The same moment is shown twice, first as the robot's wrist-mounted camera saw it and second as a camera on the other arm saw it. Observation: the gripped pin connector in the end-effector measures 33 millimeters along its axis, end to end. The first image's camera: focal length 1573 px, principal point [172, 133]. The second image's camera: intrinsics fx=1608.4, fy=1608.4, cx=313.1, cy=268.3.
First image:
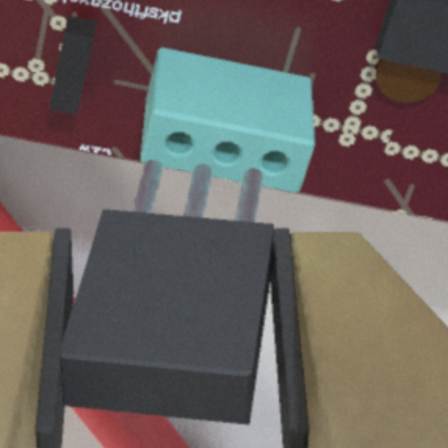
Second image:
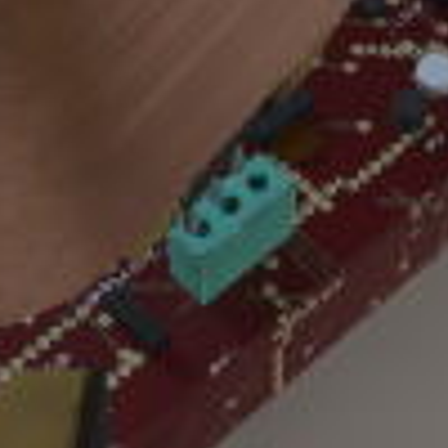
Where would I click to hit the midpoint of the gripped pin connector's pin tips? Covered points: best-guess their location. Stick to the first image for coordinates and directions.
[203, 171]
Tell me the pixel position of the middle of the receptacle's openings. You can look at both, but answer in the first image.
[227, 154]
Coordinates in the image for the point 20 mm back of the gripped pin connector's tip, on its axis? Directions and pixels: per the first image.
[175, 297]
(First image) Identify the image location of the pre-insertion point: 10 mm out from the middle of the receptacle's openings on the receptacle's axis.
[225, 212]
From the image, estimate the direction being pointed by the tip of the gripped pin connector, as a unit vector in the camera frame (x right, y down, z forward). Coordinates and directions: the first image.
[0.14, -0.55, 0.82]
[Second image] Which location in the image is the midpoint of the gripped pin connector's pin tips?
[215, 197]
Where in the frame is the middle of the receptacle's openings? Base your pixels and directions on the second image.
[231, 204]
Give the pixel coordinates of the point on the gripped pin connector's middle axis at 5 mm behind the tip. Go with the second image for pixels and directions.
[210, 179]
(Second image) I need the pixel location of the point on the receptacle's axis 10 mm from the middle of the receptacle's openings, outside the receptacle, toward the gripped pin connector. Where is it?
[228, 162]
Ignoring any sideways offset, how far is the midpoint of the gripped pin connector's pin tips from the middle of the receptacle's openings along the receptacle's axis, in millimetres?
4.2 mm
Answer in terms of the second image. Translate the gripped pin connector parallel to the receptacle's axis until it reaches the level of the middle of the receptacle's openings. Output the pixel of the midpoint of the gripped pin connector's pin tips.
[216, 214]
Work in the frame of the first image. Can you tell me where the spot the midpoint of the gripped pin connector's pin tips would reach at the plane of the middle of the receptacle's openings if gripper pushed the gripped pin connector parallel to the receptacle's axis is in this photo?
[204, 148]
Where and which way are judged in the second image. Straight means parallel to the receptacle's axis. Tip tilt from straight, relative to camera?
4.0° away from the camera.
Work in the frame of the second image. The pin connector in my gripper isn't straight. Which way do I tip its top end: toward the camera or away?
Away from the camera.
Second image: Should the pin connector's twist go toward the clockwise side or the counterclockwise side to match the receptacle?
clockwise
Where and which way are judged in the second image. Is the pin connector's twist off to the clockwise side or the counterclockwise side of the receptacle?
counterclockwise
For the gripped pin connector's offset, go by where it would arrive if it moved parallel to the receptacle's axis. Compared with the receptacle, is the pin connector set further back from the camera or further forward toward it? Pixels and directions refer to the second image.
Further forward
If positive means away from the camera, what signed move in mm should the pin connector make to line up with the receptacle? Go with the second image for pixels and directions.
+1.4 mm
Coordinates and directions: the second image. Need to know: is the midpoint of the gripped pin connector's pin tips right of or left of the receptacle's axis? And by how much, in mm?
2.0 mm left
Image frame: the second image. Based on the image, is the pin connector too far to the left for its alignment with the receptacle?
Yes
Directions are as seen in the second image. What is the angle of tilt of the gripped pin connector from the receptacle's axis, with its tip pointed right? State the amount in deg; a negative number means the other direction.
4.3
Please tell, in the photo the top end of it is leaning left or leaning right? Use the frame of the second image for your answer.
left
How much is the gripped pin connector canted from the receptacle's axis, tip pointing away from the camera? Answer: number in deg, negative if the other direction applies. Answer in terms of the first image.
0.8
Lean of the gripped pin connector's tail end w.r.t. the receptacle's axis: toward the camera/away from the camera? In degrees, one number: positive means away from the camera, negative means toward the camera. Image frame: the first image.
-0.8
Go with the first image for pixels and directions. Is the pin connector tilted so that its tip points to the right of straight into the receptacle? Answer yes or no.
yes
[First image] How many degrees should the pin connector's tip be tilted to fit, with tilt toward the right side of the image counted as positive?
-5.8°
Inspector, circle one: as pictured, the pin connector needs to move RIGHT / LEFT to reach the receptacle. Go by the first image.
Right
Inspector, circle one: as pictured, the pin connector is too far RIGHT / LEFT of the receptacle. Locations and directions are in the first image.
Left
